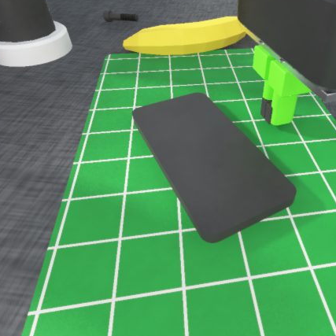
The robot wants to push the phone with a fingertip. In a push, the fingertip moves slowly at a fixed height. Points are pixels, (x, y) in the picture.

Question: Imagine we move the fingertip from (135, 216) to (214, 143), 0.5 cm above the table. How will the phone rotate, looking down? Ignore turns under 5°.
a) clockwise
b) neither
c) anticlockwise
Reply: c
